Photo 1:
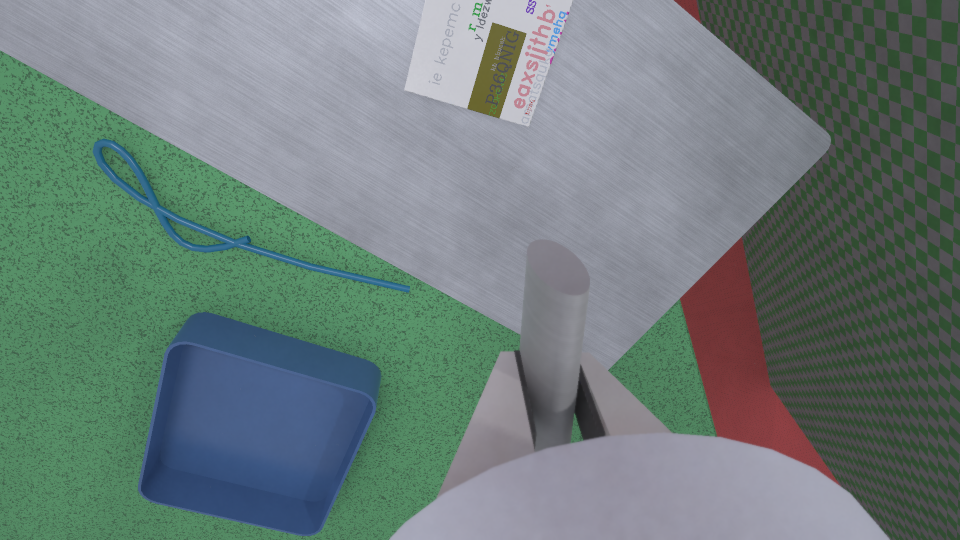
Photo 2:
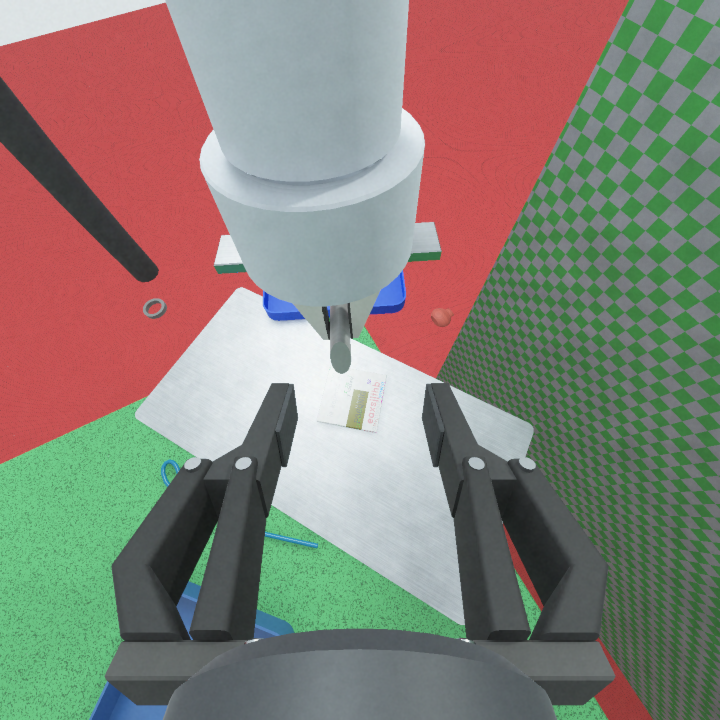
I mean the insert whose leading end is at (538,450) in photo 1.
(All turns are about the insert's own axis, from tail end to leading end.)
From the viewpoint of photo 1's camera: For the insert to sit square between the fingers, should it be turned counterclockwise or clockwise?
clockwise
